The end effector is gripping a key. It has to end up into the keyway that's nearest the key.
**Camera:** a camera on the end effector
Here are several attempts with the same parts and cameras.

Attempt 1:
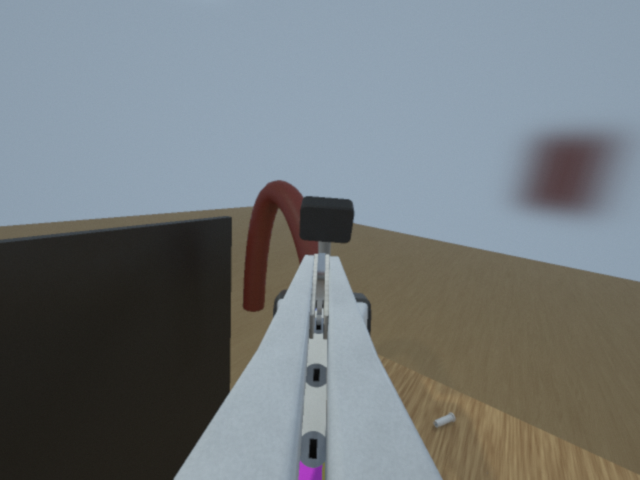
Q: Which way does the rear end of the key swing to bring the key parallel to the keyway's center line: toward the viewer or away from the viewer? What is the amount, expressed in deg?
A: 0°

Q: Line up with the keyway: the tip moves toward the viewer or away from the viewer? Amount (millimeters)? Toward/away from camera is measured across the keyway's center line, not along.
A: 0.0 mm

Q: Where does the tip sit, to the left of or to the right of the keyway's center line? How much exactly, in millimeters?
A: 0.0 mm

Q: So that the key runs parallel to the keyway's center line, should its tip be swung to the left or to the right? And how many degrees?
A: 0°

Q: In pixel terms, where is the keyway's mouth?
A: (318, 325)

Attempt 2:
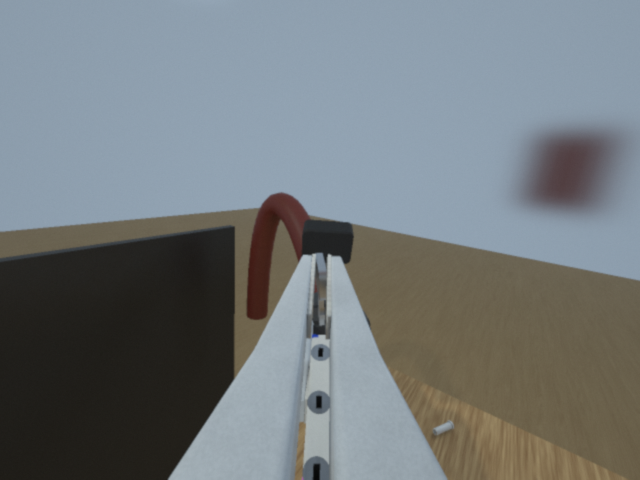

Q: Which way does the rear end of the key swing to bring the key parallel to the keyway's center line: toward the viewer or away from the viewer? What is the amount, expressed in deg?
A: 0°

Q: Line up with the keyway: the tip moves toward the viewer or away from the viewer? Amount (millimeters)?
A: 1.3 mm away

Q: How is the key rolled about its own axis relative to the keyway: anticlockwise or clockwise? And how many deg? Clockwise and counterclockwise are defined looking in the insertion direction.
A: 10° anticlockwise

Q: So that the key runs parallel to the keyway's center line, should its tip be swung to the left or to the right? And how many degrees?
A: 3° left

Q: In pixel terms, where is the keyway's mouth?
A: (320, 352)

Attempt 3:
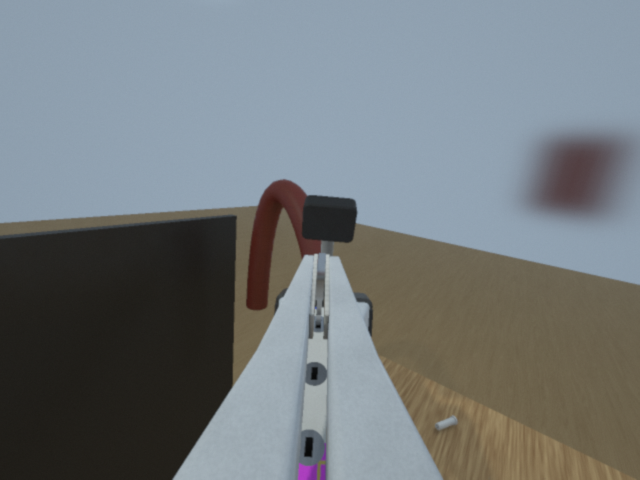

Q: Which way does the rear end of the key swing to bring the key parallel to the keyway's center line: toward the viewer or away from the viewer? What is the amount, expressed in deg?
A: 0°

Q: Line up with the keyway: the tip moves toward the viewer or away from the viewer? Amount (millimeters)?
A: 0.0 mm

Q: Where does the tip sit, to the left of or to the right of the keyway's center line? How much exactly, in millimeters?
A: 0.0 mm

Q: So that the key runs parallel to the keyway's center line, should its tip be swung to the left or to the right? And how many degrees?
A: 0°

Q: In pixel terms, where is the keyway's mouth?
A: (318, 323)

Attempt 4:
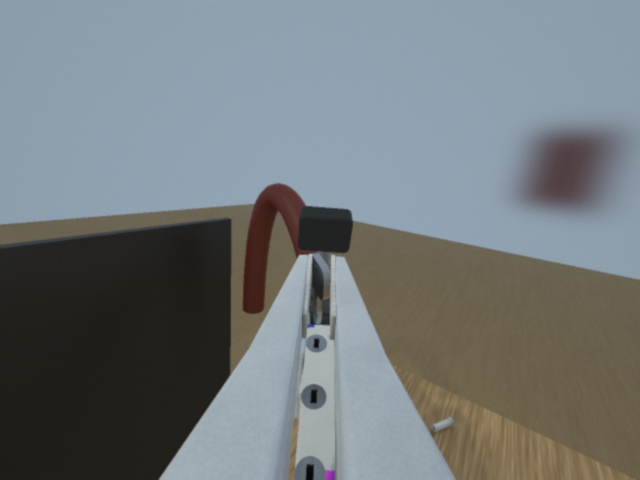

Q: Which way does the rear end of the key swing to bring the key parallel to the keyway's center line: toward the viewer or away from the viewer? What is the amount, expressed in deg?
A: 0°

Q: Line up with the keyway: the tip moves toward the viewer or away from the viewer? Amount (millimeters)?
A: 5.3 mm toward

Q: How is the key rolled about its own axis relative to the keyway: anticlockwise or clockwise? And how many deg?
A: 25° anticlockwise

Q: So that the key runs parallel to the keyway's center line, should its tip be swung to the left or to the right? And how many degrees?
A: 0°

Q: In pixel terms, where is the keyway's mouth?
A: (316, 343)

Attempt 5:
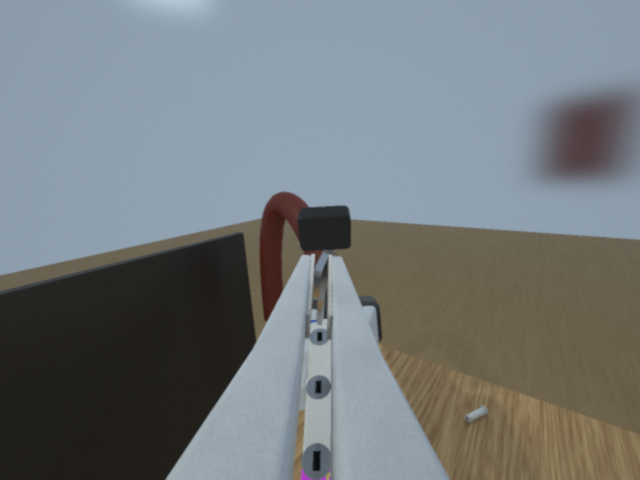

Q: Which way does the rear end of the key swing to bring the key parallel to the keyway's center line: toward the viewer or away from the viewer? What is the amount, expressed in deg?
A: 1° away

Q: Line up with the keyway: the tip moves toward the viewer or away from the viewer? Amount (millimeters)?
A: 0.6 mm toward

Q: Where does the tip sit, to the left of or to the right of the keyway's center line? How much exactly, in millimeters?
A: 1.1 mm right

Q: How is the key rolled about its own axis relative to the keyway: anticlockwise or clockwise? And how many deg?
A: 15° clockwise

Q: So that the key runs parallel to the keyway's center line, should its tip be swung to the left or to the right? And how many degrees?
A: 8° right

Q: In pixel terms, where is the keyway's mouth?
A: (319, 336)
